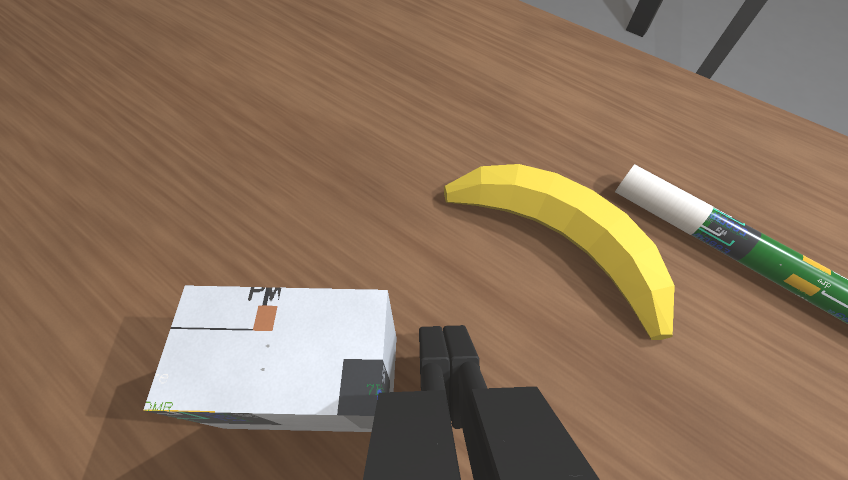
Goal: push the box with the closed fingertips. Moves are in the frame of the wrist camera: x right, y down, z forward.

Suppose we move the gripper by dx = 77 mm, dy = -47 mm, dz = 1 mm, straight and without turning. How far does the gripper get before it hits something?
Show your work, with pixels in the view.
Path of the gripper's tip: (443, 354) to (637, 234)
Height above the table: 12 mm to 35 mm
Nothing is in the way.
Answer: All the way
